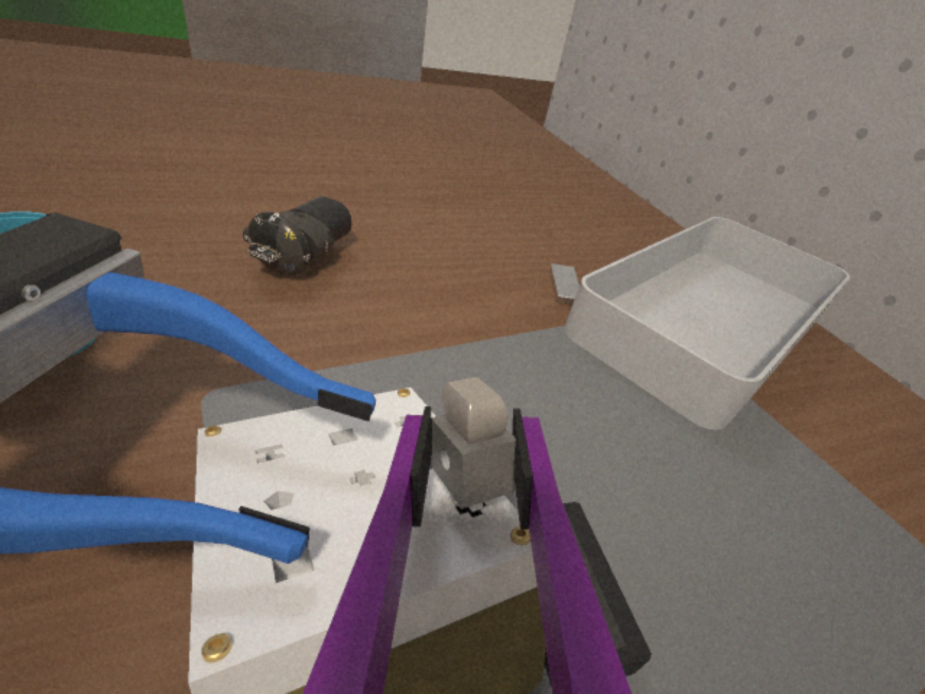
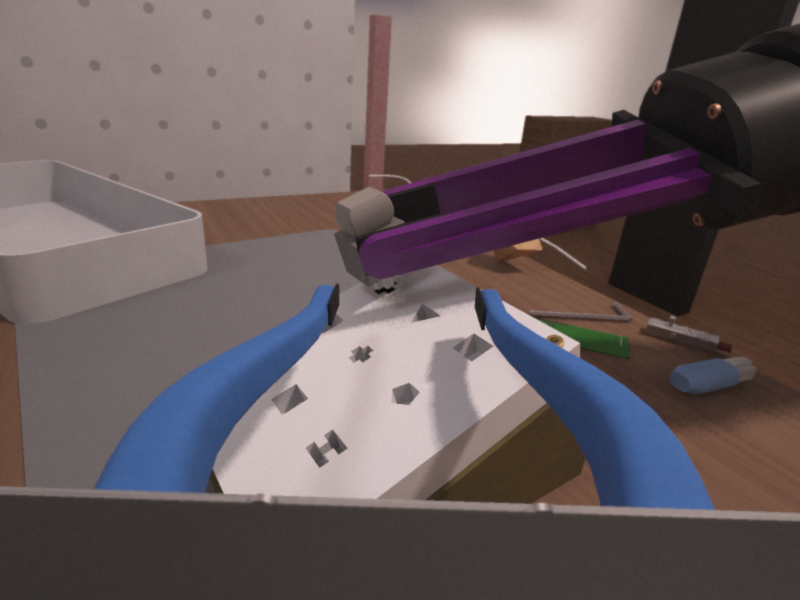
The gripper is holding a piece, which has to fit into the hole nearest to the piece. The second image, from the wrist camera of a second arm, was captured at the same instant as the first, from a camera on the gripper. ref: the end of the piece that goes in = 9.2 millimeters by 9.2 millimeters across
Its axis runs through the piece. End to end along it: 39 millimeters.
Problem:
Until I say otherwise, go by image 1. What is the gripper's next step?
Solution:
It's lined up and straight, so guide it straight in.

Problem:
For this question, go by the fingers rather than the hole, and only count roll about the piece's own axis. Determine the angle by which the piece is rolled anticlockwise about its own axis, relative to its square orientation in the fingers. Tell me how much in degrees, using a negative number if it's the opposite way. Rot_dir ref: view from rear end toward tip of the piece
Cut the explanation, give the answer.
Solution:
28

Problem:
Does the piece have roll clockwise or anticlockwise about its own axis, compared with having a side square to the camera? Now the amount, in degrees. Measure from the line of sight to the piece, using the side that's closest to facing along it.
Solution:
Anticlockwise, 28°
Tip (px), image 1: (470, 501)
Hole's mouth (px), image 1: (470, 506)
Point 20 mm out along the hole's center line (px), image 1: (472, 452)
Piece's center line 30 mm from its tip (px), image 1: (473, 417)
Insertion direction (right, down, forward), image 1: [-0.01, 0.93, 0.37]
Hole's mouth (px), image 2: (385, 287)
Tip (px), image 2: (384, 283)
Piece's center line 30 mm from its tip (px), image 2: (366, 219)
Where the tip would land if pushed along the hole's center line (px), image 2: (386, 287)
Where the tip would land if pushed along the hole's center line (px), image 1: (470, 506)
